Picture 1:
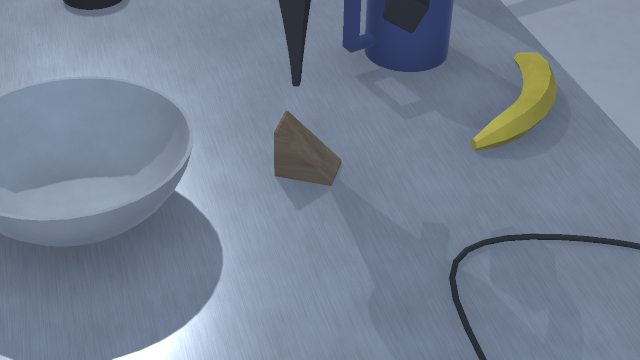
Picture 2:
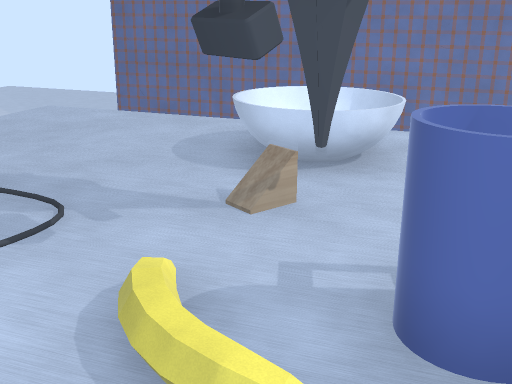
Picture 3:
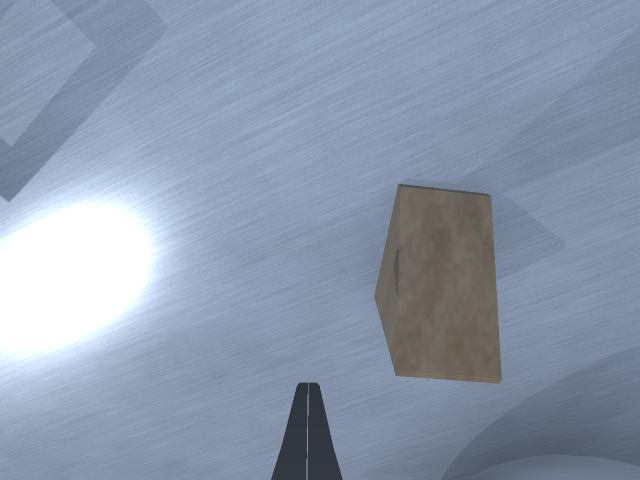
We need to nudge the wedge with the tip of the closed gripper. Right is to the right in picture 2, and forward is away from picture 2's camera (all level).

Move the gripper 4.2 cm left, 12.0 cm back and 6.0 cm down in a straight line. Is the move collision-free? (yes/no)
no
